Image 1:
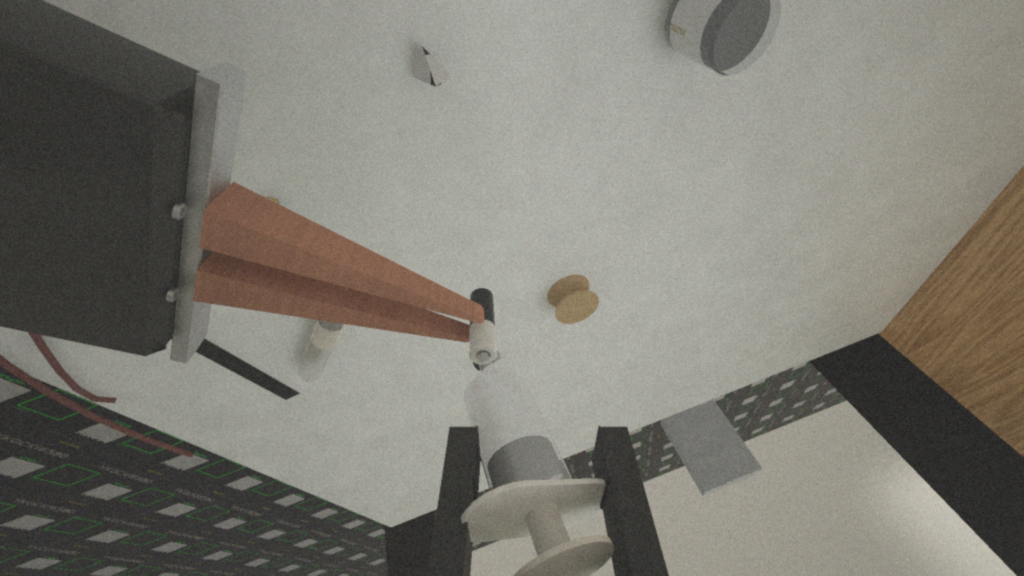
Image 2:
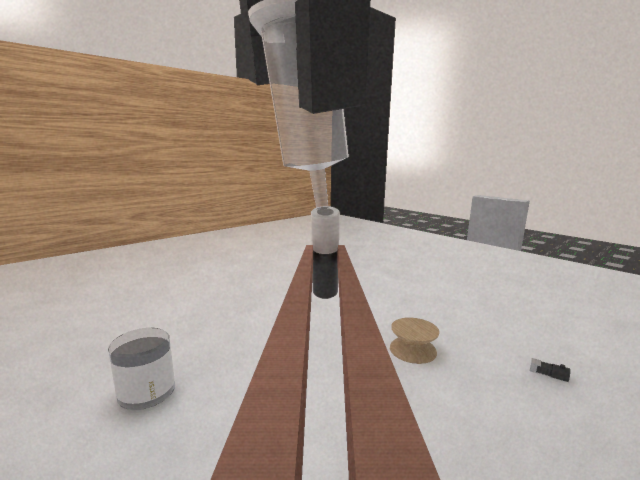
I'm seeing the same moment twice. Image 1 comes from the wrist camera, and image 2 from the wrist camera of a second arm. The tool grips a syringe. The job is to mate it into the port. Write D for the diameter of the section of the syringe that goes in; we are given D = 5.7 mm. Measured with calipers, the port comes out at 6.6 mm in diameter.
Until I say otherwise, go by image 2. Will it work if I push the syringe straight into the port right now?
No. Swing the syringe's tail end 7° to the right and 12° nearer to the camera, pivoting on its leading end. Shift the syringe 1.1 mm to the right and 0.7 mm further from the camera. Then push it straight in.
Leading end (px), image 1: (482, 356)
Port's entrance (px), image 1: (482, 355)
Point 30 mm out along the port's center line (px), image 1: (484, 421)
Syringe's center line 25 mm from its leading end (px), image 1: (501, 407)
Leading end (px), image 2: (322, 208)
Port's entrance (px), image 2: (325, 211)
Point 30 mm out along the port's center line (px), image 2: (325, 130)
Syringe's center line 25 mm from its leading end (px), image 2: (312, 139)
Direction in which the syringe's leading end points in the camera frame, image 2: [0.13, 0.94, 0.32]
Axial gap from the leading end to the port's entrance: 1.8 mm
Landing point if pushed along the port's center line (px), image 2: (322, 212)
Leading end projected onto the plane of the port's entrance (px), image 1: (482, 353)
